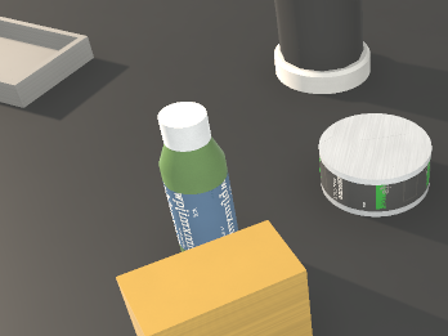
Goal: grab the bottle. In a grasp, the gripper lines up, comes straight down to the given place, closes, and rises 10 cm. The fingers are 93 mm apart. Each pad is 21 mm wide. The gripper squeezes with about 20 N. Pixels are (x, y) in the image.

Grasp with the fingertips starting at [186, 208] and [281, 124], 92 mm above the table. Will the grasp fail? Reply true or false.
true
